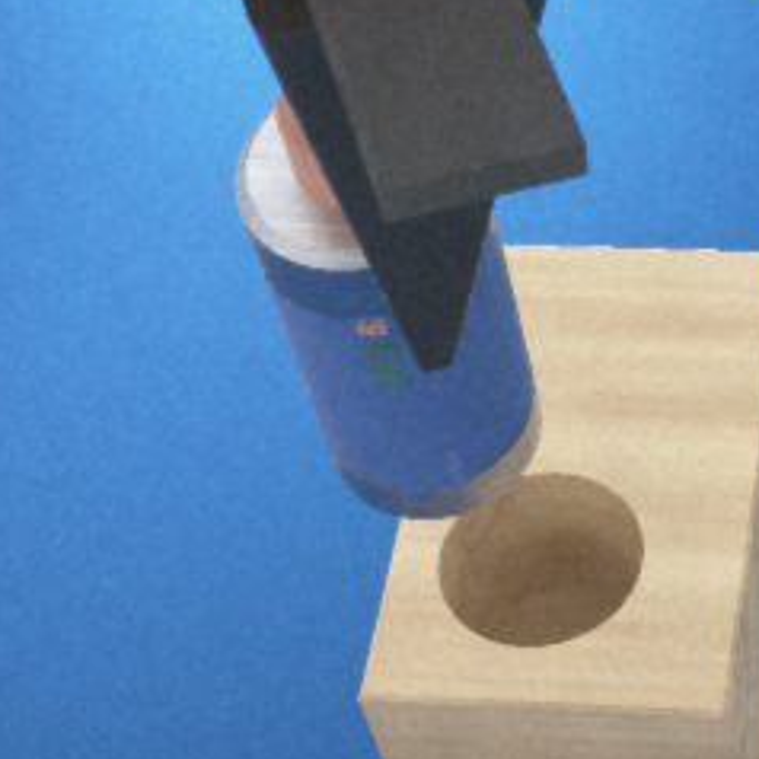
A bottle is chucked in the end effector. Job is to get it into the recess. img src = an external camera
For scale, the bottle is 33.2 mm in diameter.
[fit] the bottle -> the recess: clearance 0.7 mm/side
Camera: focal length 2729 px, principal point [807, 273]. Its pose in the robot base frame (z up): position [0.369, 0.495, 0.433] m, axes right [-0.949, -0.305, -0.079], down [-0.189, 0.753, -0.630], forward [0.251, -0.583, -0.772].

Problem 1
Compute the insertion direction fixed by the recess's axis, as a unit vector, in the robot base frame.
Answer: [0.00, 0.00, -1.00]

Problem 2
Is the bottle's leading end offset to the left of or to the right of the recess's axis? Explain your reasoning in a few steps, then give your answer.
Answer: Bottom at [438, 433], recess at [540, 558]
Gap along the axis ≈ 35.4 mm
Pushed straight in, it lands at [477, 557]
Its miss has a component of 61.1 px to the left
Scale that way ≈ 6.06 px/mm
Offset = 61.1 / 6.06 = 10.1 mm
Final answer: Left

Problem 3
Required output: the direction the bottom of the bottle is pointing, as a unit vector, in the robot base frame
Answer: [0.06, -0.07, -1.00]

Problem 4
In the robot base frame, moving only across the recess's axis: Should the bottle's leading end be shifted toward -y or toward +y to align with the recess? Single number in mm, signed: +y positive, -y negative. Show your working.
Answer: Move to the right ≈ 10.1 mm, along [-0.81, -0.58, 0.00]
Move away from the viewer ≈ -3.8 mm, along [0.58, -0.81, 0.00]
y: 10.1 × -0.58 + -3.8 × -0.81 = -2.8 mm
Final answer: -2.8

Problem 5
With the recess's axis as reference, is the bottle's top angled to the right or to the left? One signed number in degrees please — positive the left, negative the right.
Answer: 0

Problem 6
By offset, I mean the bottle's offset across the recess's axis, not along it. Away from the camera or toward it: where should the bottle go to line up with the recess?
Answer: Toward it

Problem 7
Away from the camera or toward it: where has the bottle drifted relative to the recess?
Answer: Away from it

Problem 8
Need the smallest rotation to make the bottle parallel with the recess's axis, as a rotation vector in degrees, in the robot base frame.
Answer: [4, 3, 0]
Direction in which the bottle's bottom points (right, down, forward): [0.05, 0.56, 0.83]
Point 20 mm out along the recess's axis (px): [521, 489]
